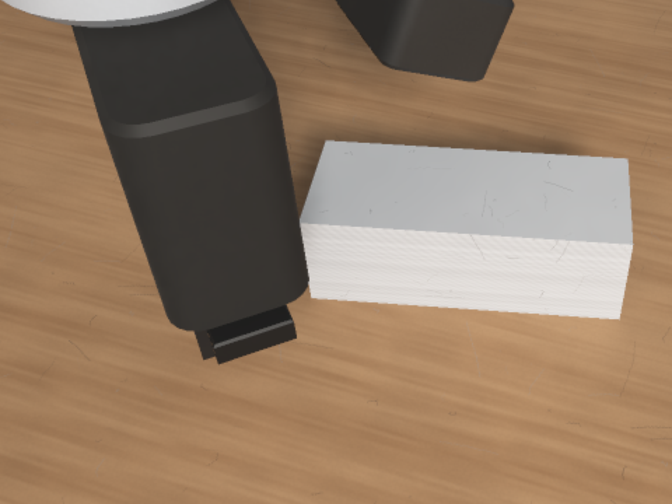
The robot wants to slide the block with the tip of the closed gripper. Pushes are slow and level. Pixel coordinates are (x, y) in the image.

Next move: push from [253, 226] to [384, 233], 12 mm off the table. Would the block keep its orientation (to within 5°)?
Yes

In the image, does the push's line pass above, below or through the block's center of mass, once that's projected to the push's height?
Through it

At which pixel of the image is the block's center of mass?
[469, 228]

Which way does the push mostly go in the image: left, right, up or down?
right
